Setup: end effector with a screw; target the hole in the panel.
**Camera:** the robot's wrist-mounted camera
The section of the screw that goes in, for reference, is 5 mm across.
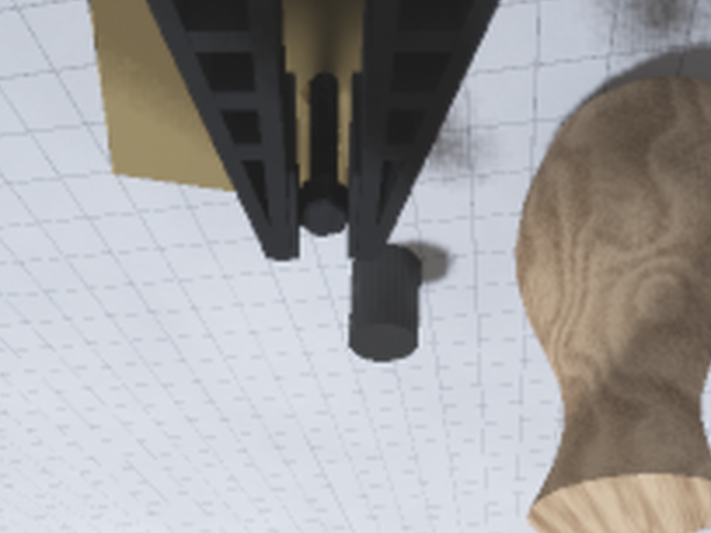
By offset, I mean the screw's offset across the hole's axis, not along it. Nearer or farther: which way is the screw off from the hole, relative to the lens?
Nearer
